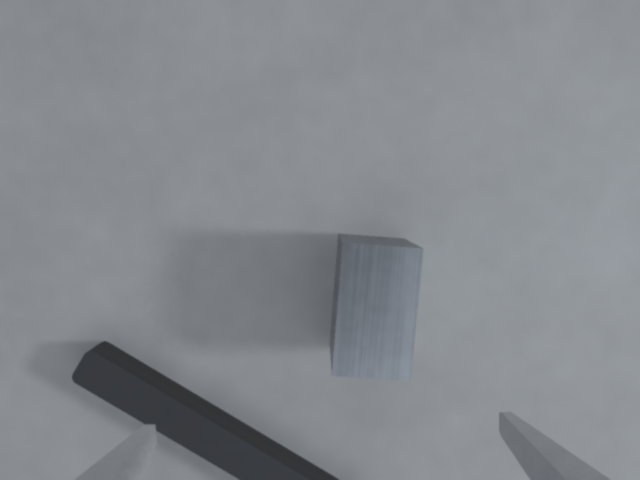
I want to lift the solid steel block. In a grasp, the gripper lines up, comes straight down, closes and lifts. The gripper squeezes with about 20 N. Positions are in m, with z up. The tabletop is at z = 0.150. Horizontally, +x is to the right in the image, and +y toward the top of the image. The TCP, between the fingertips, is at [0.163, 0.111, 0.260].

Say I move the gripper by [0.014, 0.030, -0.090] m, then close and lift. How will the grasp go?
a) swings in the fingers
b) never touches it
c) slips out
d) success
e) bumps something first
d
